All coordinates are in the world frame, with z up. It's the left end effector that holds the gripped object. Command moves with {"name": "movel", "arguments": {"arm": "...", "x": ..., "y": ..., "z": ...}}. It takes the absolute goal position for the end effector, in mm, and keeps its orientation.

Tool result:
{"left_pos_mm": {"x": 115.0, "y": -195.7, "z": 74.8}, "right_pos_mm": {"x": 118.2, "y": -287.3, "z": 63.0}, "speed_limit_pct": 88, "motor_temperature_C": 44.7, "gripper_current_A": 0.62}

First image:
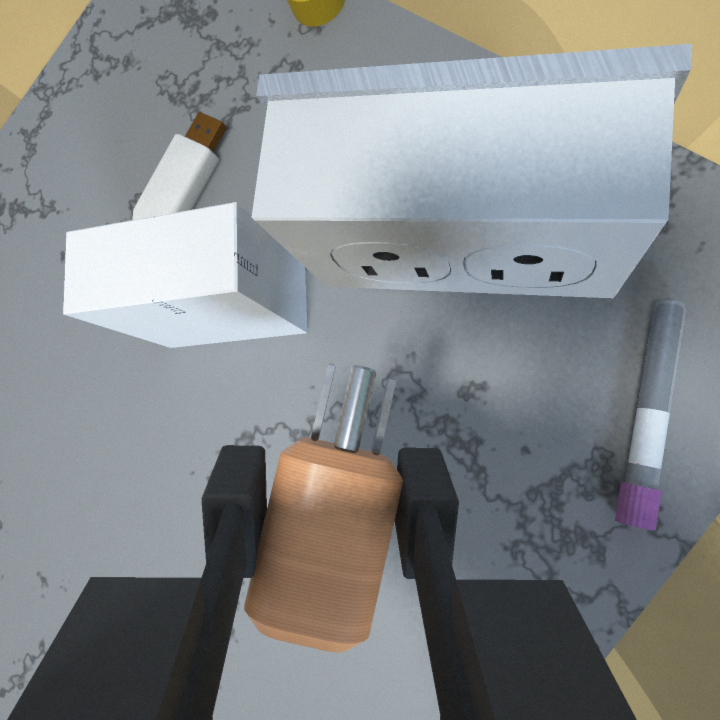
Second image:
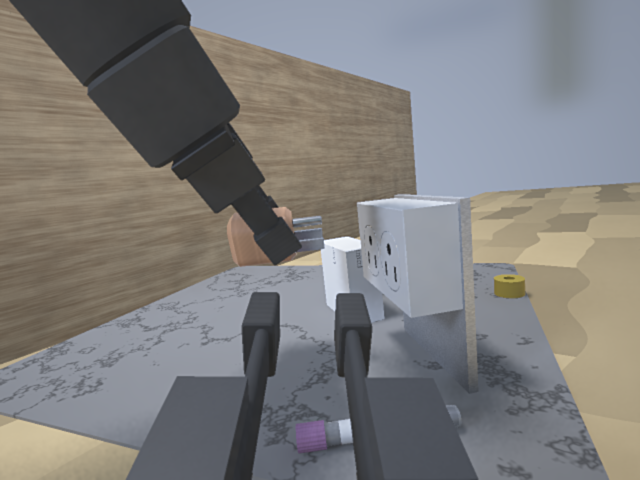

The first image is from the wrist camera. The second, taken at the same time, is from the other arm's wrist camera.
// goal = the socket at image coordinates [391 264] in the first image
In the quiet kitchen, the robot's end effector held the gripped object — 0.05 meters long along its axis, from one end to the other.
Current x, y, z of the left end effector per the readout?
{"x": 115.0, "y": -195.7, "z": 74.8}
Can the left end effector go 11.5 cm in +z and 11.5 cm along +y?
{"name": "movel", "arguments": {"arm": "left", "x": 115.0, "y": -80.7, "z": 189.8}}
